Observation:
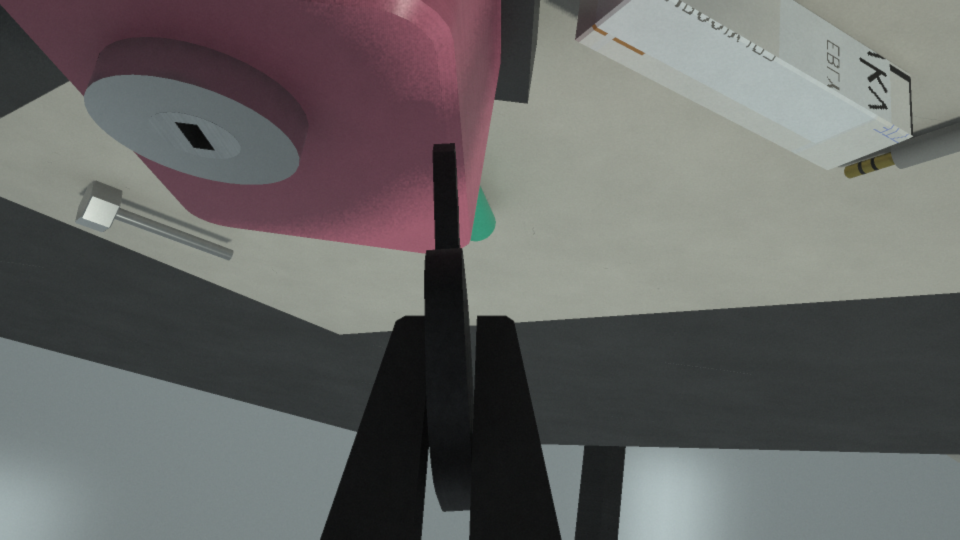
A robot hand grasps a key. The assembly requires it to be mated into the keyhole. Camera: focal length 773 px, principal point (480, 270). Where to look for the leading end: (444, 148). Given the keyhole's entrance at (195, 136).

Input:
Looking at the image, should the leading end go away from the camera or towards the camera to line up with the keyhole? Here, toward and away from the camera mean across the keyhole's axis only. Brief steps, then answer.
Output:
Leading end at (444, 148), keyhole at (195, 136)
Gap along the axis ≈ 2.3 mm
Pushed straight in, it lands at (447, 132)
Its miss has a component of 73.1 px towards the camera
Scale that way ≈ 3.4 px/mm
Offset = 73.1 / 3.4 = 21.5 mm
Answer: away
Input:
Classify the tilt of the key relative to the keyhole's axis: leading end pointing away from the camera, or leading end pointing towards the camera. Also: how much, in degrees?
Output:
away, 12 degrees
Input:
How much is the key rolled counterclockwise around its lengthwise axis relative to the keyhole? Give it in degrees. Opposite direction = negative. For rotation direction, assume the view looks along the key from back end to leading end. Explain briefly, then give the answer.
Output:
Across its leading end, its midline runs from (434, 149) to (455, 147)
Matched to the keyhole, that would run from (434, 149) to (455, 148)
So it's rolled about 1° counterclockwise
Answer: 1
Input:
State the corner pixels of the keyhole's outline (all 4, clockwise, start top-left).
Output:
(174, 121), (197, 124), (215, 150), (193, 147)
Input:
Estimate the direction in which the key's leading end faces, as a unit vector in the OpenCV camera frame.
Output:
[-0.05, -0.88, 0.48]
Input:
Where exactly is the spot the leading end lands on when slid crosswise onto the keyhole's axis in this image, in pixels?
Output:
(190, 150)
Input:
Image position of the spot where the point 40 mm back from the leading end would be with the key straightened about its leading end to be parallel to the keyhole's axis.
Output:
(382, 474)
